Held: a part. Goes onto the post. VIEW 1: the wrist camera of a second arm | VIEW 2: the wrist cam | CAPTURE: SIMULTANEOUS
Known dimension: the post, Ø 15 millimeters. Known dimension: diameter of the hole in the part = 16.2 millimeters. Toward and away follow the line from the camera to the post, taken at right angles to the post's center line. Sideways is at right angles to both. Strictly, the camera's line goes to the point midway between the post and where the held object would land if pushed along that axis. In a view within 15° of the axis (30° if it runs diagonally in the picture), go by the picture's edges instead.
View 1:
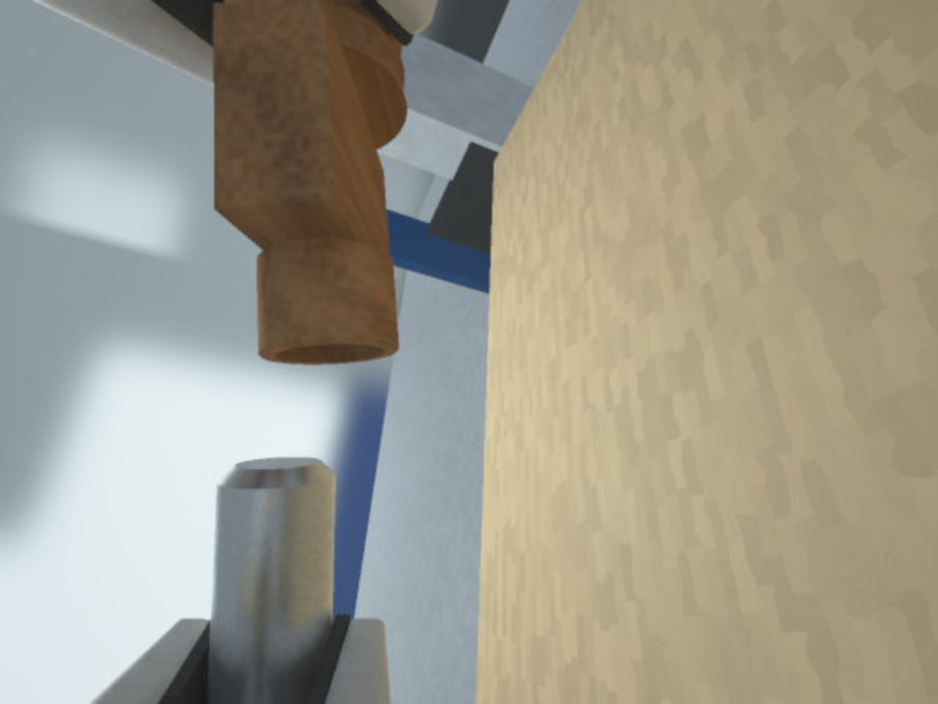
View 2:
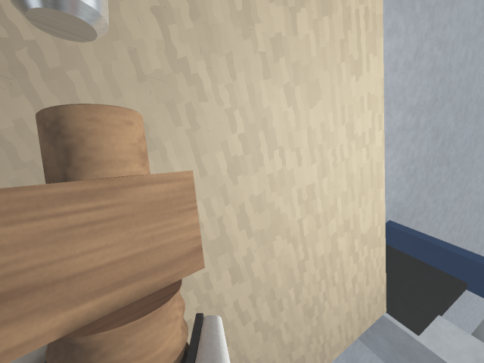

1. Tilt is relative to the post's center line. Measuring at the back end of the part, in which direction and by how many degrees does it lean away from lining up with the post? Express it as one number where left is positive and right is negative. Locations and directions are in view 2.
-6°
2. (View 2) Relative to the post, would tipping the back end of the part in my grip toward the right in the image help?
No
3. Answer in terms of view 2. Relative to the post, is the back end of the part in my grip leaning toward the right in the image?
Yes
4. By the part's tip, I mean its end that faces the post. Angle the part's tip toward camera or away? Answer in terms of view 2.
toward
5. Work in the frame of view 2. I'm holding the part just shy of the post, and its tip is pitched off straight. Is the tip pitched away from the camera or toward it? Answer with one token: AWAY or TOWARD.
AWAY
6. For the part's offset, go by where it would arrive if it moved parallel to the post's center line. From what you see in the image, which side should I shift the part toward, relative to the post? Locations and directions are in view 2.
The left
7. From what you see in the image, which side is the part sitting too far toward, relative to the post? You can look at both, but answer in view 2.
The right
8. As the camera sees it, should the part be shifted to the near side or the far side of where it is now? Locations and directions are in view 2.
the near side
